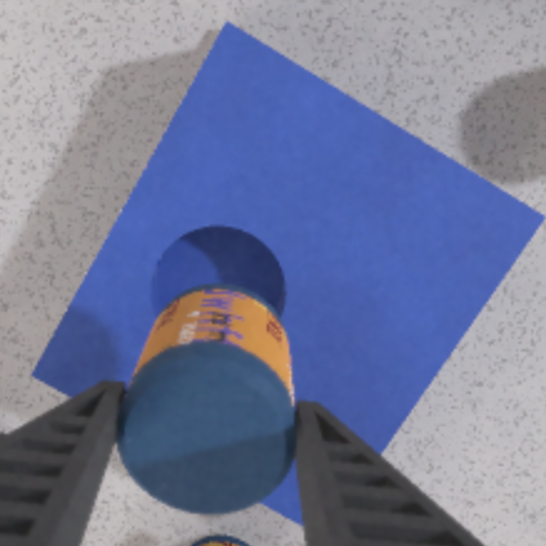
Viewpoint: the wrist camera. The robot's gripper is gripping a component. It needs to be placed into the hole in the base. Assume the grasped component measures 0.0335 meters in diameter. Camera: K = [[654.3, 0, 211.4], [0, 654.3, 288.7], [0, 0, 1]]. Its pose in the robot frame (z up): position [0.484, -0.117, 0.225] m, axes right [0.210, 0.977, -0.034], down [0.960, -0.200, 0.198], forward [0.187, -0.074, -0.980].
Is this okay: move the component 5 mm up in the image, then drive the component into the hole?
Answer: No. Tilt the component's rear end 2 deg right and 8 deg up in the image, pivoting on its leading end. Then make that move, and guide it straight in.

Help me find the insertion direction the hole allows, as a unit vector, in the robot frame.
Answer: [0.00, 0.00, -1.00]

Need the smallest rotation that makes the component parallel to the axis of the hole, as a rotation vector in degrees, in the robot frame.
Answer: [-4, -7, 0]

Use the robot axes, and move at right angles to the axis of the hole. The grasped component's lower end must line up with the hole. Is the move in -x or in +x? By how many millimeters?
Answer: -x, 5 mm

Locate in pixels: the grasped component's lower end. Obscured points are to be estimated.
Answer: (219, 345)

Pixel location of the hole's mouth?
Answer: (218, 293)

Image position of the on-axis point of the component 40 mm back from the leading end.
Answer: (206, 433)

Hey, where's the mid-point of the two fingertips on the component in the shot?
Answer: (209, 407)

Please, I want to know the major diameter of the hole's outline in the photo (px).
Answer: 135 px

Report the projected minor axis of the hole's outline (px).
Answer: 132 px

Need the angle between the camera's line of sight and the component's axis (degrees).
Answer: 25 deg

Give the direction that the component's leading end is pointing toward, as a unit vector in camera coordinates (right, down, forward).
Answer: [0.07, -0.33, 0.94]

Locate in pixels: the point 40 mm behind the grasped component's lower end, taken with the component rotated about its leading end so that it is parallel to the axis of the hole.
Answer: (214, 406)

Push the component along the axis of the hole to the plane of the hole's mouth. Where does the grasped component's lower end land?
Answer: (222, 310)

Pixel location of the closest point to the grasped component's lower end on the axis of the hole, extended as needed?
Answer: (214, 324)
